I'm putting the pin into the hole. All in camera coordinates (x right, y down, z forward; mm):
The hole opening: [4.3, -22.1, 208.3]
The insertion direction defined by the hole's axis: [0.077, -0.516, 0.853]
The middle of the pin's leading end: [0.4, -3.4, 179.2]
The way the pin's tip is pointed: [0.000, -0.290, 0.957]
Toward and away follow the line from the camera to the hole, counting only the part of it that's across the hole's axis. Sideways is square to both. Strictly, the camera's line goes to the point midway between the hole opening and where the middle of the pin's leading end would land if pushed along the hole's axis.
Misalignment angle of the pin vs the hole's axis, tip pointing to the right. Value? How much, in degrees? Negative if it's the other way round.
-3
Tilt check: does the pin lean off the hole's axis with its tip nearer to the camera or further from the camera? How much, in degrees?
Further, 15 degrees
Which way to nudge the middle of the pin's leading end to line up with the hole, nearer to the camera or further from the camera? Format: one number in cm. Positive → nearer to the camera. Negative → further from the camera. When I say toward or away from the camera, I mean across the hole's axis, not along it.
0.11
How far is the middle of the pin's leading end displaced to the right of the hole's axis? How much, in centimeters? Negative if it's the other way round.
-0.11
